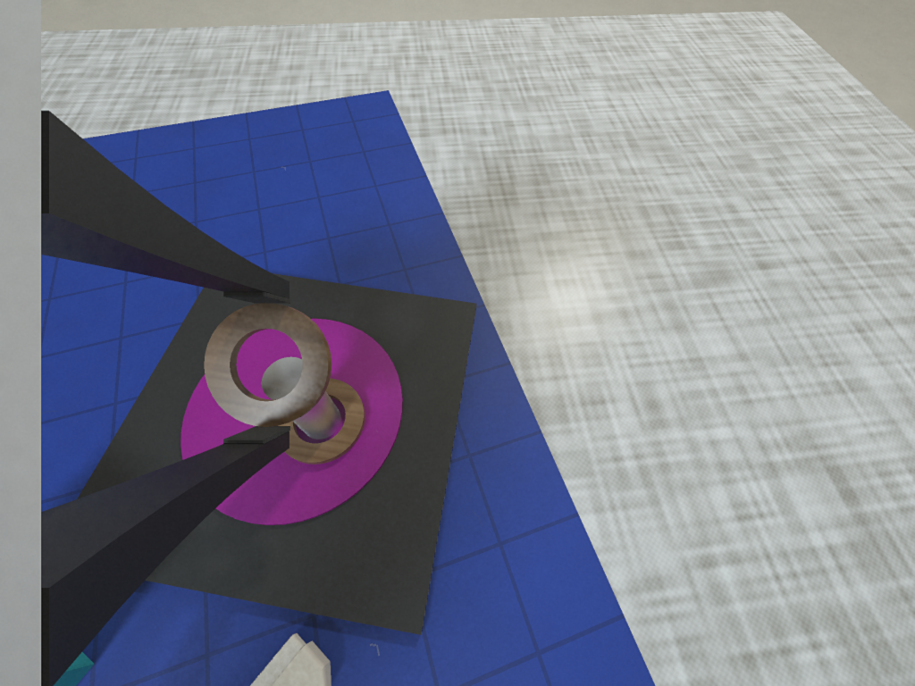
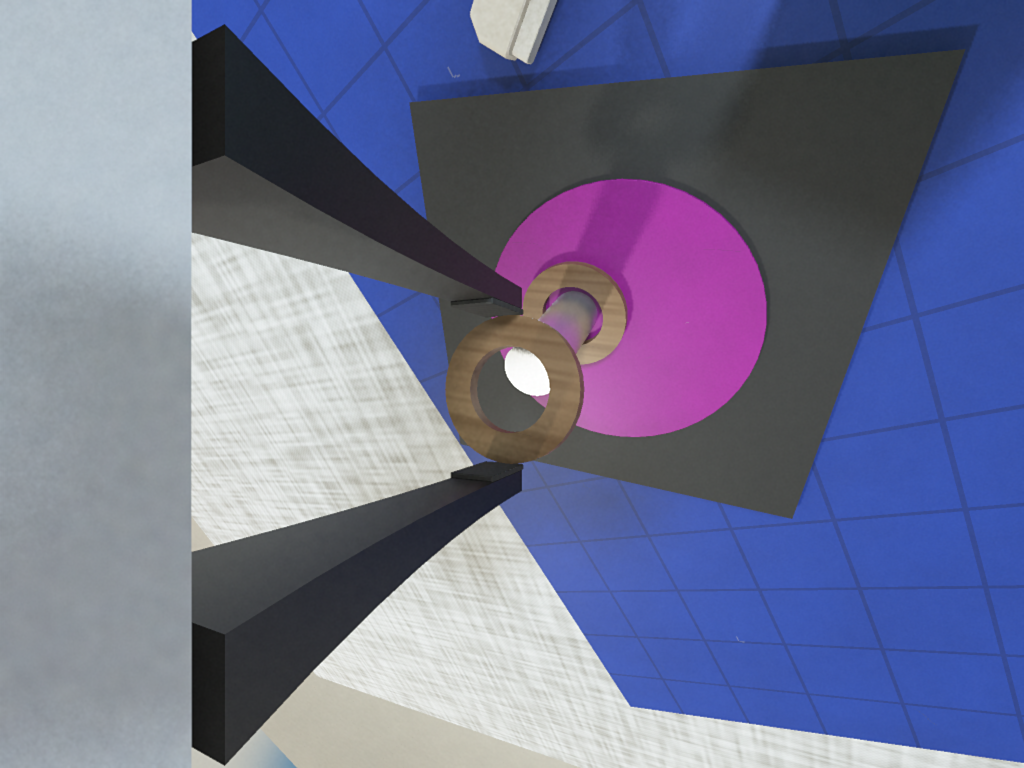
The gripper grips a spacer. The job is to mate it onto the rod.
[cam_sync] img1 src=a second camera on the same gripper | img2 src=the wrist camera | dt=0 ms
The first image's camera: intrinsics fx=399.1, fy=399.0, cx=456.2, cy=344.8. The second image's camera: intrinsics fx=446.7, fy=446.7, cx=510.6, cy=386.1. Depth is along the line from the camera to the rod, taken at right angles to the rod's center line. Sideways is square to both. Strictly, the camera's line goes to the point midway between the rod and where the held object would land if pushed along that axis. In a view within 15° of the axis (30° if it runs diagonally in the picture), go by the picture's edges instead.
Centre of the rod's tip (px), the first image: (286, 378)
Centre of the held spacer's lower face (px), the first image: (271, 364)
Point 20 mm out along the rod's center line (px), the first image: (266, 354)
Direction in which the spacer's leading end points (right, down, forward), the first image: [0.00, 0.00, 1.00]
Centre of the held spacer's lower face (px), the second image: (514, 389)
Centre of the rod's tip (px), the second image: (531, 370)
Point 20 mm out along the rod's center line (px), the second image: (507, 401)
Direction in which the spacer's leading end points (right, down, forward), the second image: [0.42, 0.00, 0.91]
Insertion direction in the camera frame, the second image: [0.39, -0.49, 0.78]
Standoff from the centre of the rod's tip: 14 mm
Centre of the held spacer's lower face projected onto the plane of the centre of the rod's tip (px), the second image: (531, 367)
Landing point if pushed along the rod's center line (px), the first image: (285, 380)

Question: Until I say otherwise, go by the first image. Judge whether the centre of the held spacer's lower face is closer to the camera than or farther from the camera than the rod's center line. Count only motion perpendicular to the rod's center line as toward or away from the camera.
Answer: Closer

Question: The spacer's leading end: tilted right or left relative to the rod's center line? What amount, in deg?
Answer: Right, 21°

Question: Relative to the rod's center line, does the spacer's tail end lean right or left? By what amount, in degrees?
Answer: Left, 21°

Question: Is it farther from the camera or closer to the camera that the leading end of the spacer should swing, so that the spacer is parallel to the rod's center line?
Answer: Closer

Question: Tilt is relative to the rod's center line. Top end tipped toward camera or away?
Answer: toward

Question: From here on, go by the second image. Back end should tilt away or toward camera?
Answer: away

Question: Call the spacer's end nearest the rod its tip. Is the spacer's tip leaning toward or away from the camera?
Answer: It's leaning away from the camera.

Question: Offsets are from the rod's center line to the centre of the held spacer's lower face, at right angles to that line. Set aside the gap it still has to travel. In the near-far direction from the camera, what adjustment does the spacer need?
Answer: Move it farther from the camera.

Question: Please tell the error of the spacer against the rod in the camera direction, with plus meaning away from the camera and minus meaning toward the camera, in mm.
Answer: -1 mm
